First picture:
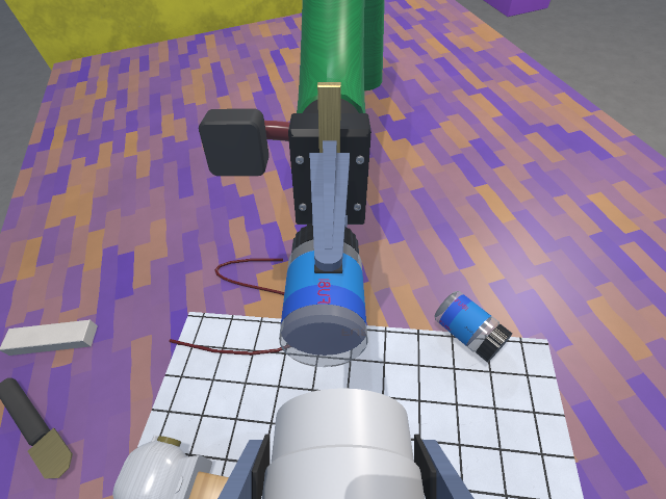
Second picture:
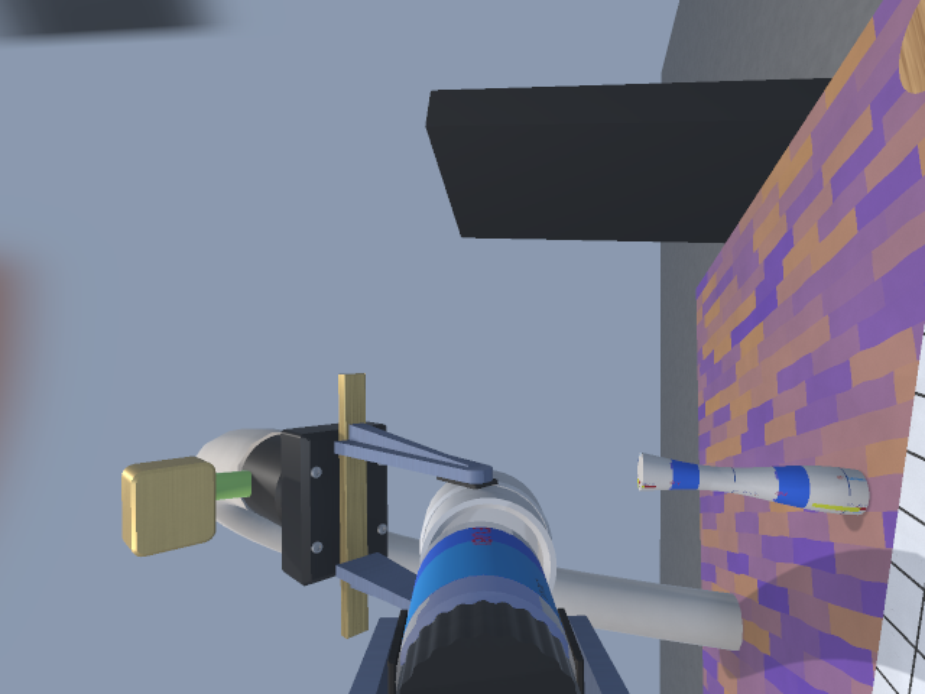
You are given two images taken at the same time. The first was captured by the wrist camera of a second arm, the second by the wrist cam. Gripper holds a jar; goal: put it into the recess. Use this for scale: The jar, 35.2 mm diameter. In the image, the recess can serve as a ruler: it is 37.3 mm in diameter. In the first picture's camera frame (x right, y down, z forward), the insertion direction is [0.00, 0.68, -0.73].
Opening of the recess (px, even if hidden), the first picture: (341, 420)
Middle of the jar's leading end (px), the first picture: (323, 346)
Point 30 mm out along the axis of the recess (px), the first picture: (340, 345)
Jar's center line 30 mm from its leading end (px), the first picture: (324, 288)
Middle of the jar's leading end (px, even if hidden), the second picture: (480, 582)
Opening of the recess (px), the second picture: (488, 566)
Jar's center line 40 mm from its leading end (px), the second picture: (485, 667)
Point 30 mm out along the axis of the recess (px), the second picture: (492, 611)
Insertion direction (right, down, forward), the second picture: [0.01, 0.01, 1.00]
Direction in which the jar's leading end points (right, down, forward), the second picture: [0.01, 0.01, 1.00]
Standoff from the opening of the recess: 27.5 mm
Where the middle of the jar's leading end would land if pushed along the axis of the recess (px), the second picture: (477, 546)
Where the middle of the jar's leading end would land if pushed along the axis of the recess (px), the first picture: (321, 416)

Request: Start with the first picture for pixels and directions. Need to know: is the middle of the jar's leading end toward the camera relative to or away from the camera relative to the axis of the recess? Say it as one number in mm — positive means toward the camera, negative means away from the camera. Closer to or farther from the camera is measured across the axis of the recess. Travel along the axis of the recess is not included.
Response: +3.2

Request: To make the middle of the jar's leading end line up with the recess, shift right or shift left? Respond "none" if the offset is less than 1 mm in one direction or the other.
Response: Right

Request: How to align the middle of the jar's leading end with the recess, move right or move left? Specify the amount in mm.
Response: Right, 6.8 mm
